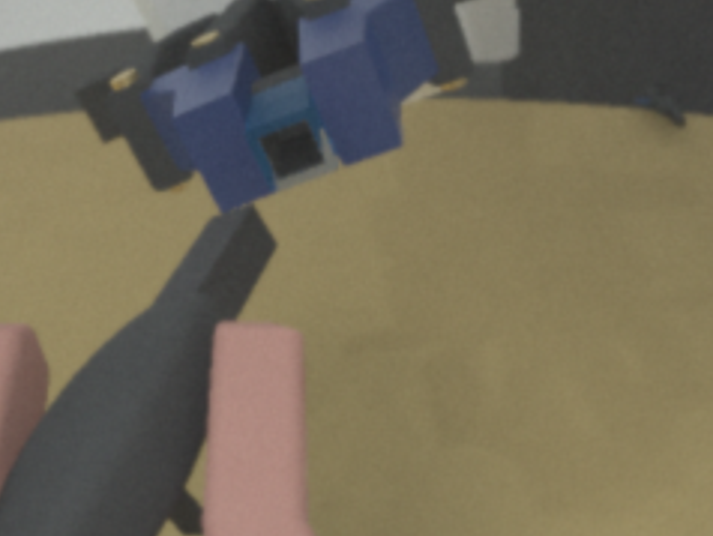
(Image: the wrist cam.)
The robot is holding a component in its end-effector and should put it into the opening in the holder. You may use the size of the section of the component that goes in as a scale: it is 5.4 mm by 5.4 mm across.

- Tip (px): (245, 229)
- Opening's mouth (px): (292, 150)
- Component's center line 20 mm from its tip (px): (162, 364)
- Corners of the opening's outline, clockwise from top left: (259, 138), (305, 120), (324, 163), (279, 179)
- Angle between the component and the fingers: 20 degrees
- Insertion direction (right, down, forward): [0.01, -0.62, 0.78]
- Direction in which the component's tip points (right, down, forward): [0.32, -0.70, 0.64]
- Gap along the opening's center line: 18.6 mm
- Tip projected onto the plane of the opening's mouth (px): (252, 161)
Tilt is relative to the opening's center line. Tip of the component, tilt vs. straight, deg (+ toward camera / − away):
10°
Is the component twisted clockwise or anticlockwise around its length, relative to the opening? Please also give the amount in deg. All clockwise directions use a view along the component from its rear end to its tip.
5 degrees anticlockwise
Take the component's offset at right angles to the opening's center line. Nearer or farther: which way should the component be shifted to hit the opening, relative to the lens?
Nearer
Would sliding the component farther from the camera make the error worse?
Yes
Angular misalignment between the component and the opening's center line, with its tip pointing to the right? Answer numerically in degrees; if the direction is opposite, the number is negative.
18
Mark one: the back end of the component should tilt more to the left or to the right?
right
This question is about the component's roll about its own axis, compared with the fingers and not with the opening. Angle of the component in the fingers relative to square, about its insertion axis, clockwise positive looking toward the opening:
-30°
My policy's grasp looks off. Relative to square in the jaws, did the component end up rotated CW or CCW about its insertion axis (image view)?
CCW
